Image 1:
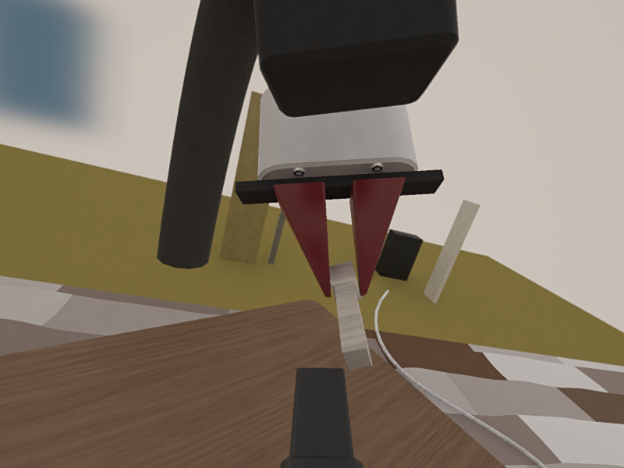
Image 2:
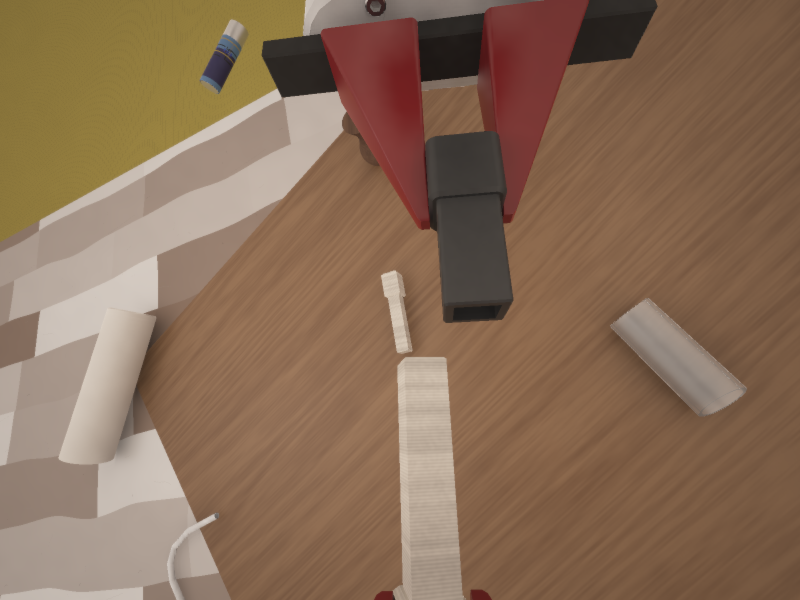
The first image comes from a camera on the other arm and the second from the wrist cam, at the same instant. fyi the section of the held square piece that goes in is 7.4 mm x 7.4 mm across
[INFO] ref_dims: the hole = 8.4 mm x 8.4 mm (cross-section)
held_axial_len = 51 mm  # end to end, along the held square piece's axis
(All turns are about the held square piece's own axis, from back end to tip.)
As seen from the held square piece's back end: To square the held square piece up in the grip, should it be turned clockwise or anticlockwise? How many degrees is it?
12° anticlockwise
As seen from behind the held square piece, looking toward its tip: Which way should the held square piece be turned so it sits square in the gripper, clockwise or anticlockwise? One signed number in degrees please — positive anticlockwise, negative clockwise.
12
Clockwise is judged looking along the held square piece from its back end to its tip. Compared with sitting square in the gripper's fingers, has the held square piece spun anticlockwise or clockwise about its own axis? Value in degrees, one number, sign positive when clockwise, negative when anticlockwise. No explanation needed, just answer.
12
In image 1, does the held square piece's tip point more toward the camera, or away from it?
Toward
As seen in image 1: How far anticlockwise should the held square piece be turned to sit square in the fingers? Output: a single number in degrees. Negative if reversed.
-12
